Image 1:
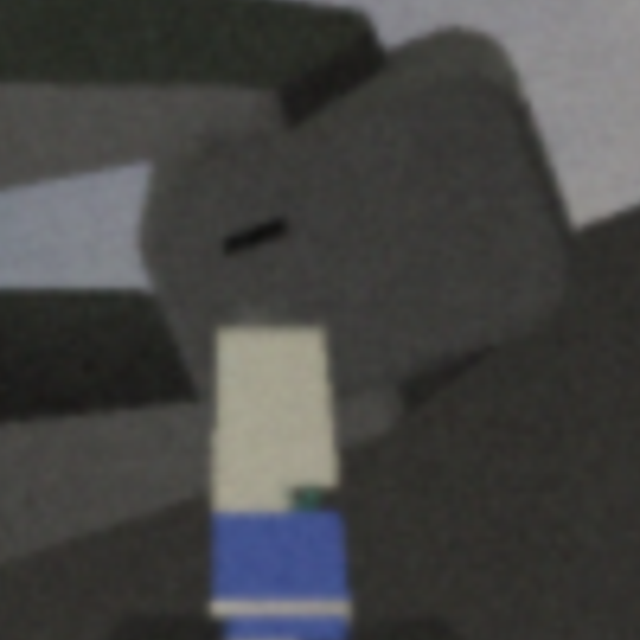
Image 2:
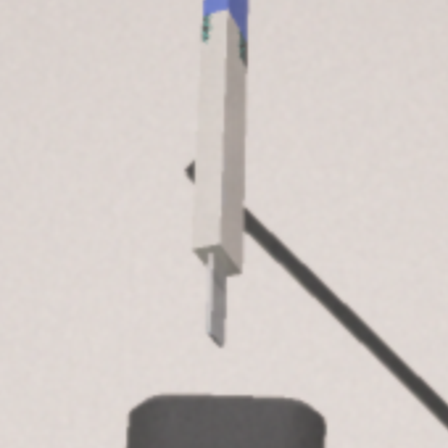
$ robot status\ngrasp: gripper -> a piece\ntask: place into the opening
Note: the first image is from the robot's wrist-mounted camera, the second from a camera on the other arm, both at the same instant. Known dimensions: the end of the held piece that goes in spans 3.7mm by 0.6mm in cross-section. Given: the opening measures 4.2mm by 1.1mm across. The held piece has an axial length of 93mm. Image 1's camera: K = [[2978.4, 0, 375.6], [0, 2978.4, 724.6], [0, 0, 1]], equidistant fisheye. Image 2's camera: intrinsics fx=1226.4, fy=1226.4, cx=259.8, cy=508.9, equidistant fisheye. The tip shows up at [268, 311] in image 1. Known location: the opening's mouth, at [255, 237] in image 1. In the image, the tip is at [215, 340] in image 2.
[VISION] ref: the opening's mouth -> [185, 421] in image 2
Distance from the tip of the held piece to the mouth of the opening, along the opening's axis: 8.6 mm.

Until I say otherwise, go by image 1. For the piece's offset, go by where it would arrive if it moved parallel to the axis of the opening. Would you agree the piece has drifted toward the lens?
No
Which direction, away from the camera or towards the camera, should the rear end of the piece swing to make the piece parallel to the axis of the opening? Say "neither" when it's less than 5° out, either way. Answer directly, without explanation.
neither
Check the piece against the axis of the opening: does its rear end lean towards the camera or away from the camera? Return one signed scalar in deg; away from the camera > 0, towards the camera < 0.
-1
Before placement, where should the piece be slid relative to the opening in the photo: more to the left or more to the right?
It should be slid more to the left.
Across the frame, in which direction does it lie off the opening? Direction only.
right
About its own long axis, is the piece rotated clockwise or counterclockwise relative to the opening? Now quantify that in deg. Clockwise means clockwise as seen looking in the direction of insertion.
Clockwise, 22°
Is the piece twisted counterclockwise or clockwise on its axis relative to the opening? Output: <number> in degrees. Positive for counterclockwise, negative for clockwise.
-22
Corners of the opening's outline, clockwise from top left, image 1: [222, 240], [282, 218], [288, 233], [228, 256]
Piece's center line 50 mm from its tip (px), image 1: [279, 613]
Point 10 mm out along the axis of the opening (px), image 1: [252, 282]
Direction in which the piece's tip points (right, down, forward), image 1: [-0.04, -0.41, 0.91]
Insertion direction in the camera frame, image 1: [-0.02, -0.43, 0.90]
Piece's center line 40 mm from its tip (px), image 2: [225, 31]
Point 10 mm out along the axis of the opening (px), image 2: [189, 326]
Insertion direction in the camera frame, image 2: [-0.02, 0.95, -0.31]
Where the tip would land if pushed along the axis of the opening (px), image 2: [211, 422]
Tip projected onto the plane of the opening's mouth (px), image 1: [270, 271]
